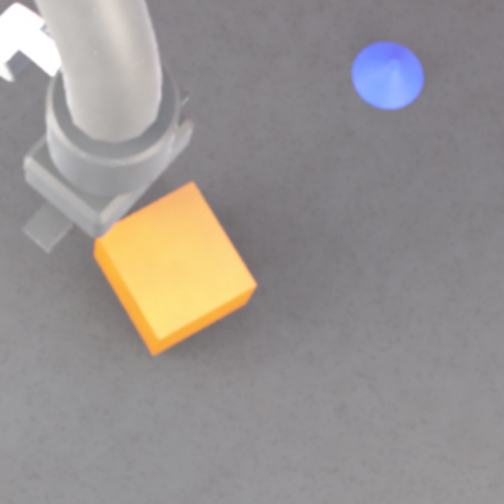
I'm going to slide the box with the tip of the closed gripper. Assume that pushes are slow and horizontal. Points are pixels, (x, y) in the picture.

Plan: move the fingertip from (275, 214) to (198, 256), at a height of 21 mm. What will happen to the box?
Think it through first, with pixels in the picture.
In the picture, it goes mostly left.
The center of mass is at (172, 270).
The push's line passes through the center of mass.
Pushing left, through the center of mass, slides it with almost no turn.
Answer: It slides along with almost no turn.
